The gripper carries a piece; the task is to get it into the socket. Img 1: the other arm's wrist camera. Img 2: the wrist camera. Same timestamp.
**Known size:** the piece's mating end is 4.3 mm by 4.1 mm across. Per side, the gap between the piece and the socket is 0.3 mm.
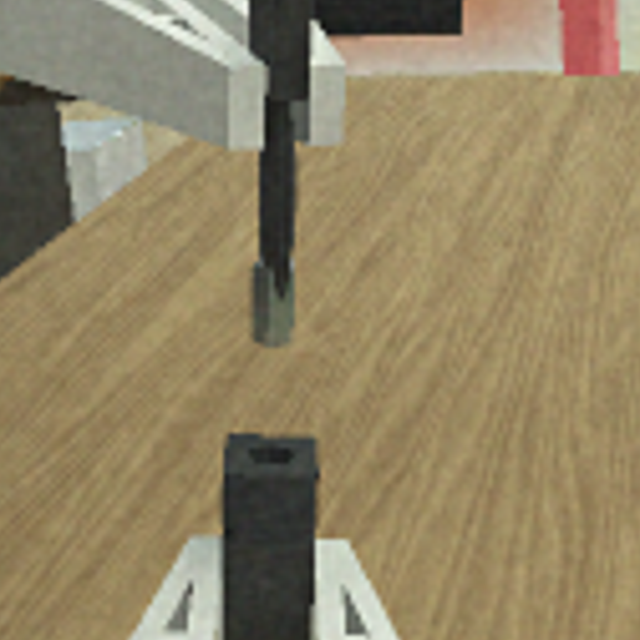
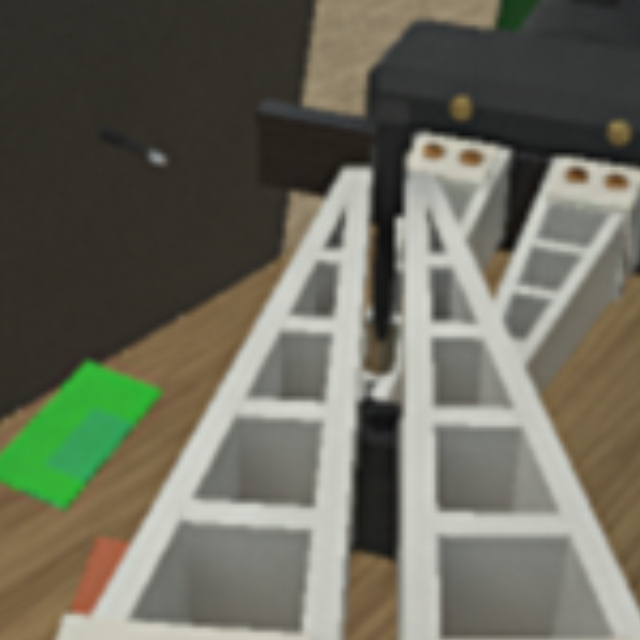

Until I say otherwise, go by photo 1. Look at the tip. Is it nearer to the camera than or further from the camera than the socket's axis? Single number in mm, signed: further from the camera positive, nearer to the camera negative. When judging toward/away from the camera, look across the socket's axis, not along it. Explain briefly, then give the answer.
Photo 1: tip at (274, 340), socket at (271, 454)
Photo 2: tip at (379, 368), socket at (383, 421)
Let g be the gap along the axis, d the offset away from photo 1's camera, and s the offset to the right in photo 1
s ≈ 0.0 mm
In photo 1 it looks 11.5 mm out along the axis: 0.91 g + 0.42 d = 11.5
In photo 2 it looks 7.2 mm out along the axis: 0.78 g - 0.59 d + 0.18 s = 7.2
Solving: g = 11.3 mm, d = 2.8 mm
So: 2.8
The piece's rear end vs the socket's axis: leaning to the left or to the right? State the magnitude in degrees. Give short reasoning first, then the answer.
Tip at (274, 340)
30 mm back along its center line: (279, 46)
If it were straight, that would be at (282, 46)
The difference has a component of 2.2 px to the left
At about 10.59 px/mm, that's 2.2 / 10.59 = 0.2 mm
Its rear end leans asin(0.2 / 30) = 0° that way
So: 0 deg
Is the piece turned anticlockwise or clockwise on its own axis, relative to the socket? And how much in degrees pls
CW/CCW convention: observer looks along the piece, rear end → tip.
Unclear from this view: probably between 4 deg clockwise and 46 deg anticlockwise. A closer look or another angle would help.
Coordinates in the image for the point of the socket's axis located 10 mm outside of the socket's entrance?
(273, 363)
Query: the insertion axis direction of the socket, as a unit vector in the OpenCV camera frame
[-0.03, 0.93, 0.37]
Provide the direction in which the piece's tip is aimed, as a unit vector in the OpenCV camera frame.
[-0.02, 0.93, 0.38]
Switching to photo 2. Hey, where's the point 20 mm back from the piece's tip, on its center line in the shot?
(385, 241)
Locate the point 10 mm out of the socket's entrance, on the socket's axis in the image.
(385, 365)
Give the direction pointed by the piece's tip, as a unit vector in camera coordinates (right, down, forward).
[-0.05, 0.94, 0.33]
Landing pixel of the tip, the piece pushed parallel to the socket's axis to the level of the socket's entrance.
(376, 433)
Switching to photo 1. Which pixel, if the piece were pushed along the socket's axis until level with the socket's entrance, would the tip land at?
(271, 442)
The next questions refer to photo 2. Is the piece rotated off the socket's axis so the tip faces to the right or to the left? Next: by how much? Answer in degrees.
left, 1 deg
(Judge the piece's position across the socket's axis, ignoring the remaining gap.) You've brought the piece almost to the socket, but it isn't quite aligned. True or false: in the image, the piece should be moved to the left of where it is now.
False
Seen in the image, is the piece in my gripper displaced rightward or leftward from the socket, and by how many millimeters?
Leftward, 0.9 mm
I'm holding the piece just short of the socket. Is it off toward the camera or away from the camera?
It's off toward the camera.
